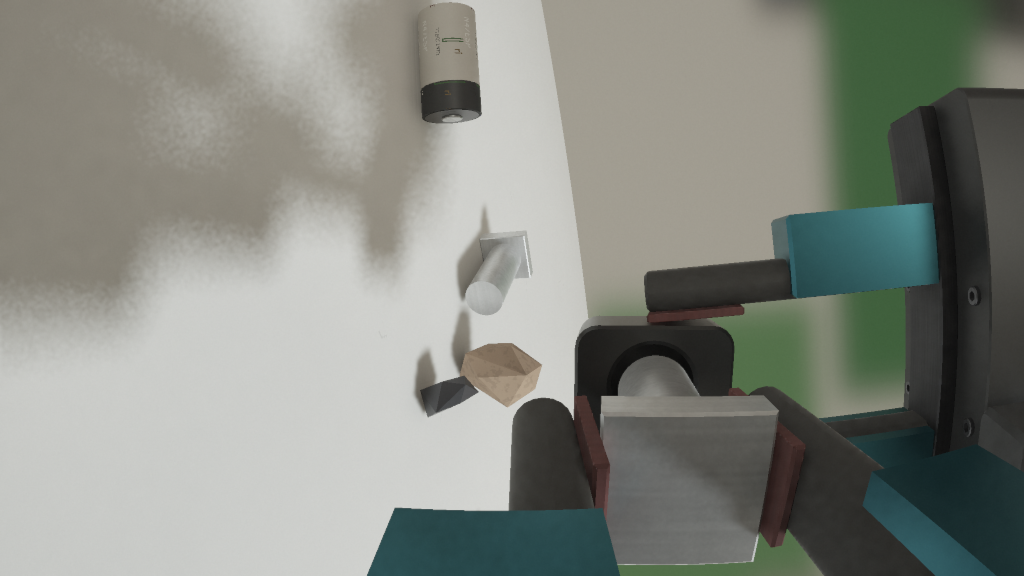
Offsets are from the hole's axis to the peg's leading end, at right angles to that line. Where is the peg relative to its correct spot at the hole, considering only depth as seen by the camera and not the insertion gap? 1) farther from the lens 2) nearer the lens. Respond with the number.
1
